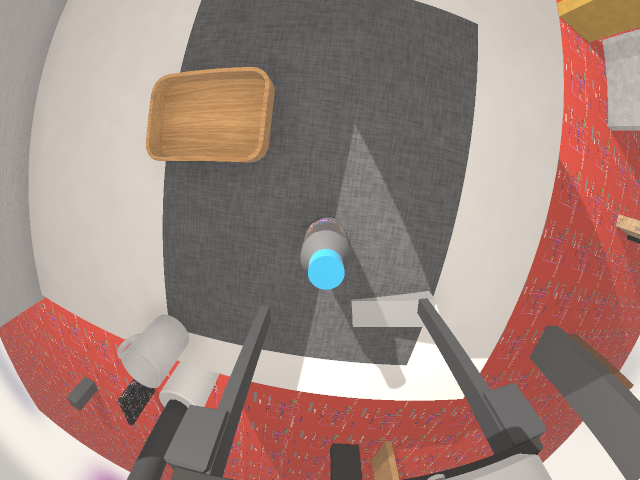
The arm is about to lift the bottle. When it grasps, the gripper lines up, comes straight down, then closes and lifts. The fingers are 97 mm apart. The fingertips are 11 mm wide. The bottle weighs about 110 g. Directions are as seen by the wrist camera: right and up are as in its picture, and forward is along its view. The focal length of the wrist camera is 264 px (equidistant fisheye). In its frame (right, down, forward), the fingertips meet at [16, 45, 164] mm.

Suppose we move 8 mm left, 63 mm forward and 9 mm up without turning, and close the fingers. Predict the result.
A finger catches its edge, and pushes it aside.
